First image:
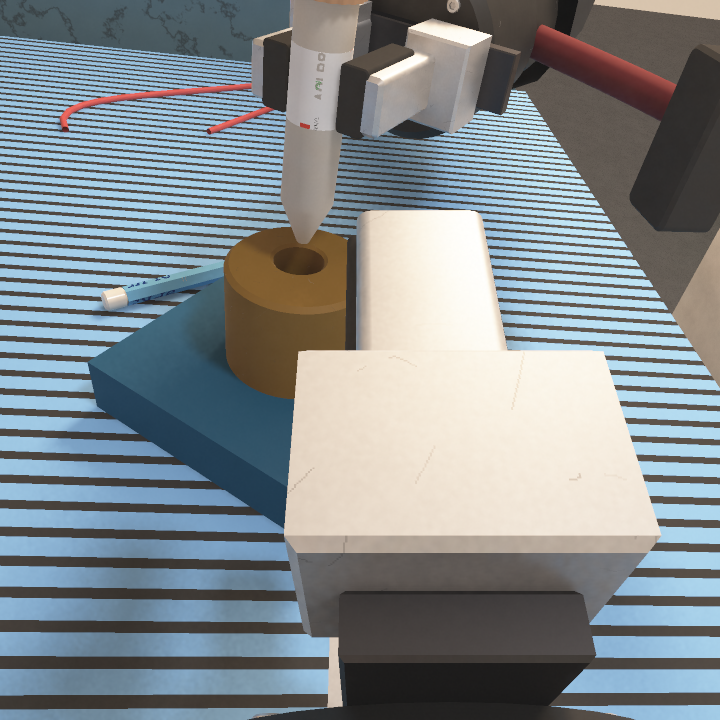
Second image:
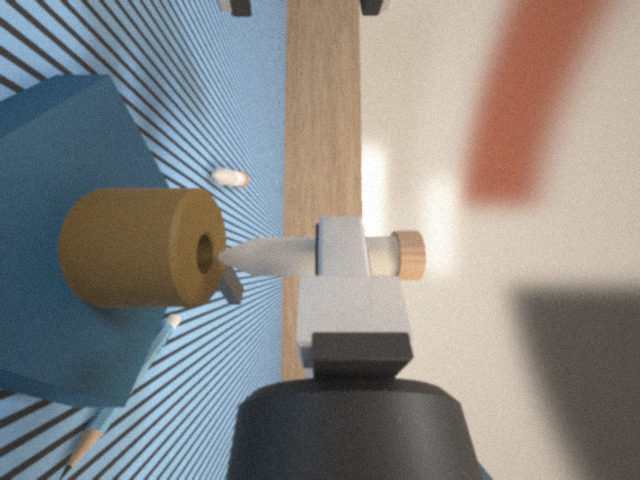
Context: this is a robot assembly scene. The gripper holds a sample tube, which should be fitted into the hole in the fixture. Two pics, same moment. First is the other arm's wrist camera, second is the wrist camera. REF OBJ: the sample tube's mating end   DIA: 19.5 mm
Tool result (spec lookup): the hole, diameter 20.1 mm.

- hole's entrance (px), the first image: [299, 258]
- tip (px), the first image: [302, 240]
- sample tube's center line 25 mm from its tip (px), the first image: [308, 181]
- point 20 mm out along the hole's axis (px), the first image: [302, 212]
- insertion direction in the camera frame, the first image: [-0.12, 0.74, 0.66]
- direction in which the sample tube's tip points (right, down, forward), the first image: [-0.15, 0.73, 0.66]
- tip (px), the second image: [220, 257]
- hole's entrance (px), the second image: [207, 254]
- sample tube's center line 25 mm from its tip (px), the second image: [270, 256]
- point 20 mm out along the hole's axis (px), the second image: [246, 254]
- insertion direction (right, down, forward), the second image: [-1.00, 0.00, 0.00]
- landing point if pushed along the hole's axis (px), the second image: [206, 257]
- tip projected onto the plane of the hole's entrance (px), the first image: [301, 256]
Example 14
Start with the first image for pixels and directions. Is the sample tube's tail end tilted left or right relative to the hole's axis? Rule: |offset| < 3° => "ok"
ok
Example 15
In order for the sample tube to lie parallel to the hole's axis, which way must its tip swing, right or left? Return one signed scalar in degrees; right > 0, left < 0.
2
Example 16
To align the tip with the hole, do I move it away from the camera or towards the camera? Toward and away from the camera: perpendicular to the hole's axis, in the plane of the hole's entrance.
towards
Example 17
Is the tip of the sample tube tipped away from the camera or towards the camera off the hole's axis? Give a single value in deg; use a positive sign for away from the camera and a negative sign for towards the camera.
0
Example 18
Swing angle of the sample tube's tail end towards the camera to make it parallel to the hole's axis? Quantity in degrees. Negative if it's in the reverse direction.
0
